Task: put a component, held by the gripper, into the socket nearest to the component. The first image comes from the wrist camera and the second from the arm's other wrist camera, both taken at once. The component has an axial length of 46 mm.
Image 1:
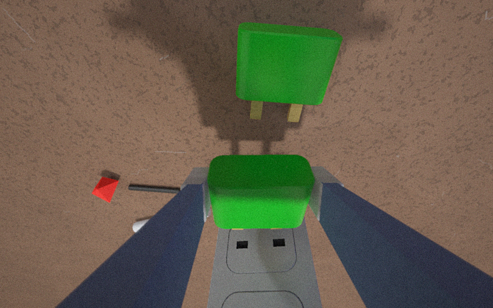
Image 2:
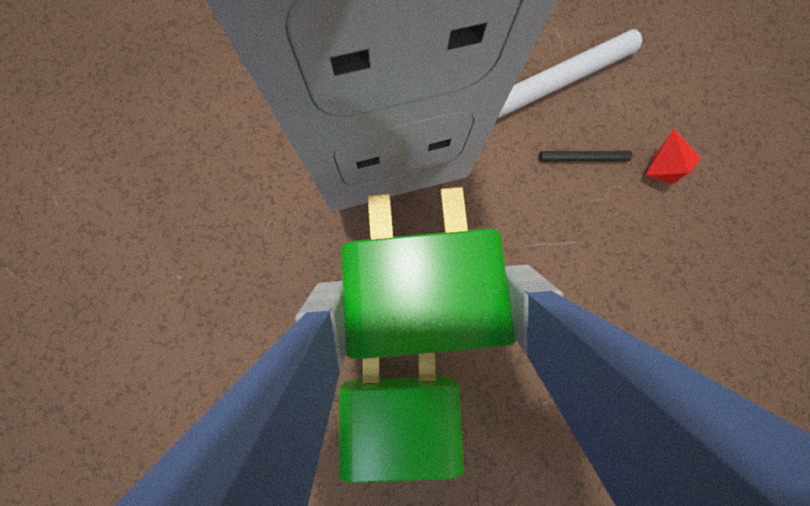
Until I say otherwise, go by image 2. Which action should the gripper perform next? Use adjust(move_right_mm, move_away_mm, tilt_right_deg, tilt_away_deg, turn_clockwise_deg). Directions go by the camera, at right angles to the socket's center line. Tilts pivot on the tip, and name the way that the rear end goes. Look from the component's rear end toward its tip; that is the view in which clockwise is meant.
adjust(0.3, -4.7, 11, 1, 3)
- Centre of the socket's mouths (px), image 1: [260, 243]
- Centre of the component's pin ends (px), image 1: [256, 226]
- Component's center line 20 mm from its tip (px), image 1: [258, 205]
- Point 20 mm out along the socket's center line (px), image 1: [255, 225]
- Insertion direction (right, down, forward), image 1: [0.18, 0.75, 0.63]
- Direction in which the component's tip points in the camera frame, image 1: [0.00, 0.76, 0.65]
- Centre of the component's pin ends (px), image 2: [414, 192]
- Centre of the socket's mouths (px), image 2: [404, 153]
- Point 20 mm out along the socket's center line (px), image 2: [423, 216]
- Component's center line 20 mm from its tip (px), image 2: [421, 257]
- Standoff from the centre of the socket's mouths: 11.0 mm
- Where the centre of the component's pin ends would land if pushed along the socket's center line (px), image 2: [405, 160]
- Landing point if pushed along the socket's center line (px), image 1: [259, 236]
